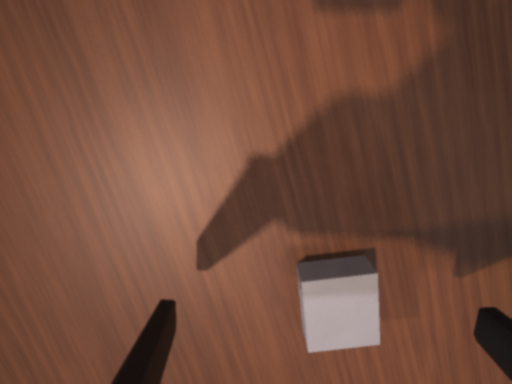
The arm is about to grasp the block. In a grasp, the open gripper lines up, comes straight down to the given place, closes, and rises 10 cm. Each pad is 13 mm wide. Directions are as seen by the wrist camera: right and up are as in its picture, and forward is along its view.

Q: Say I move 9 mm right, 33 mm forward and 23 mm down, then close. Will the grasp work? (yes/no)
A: no
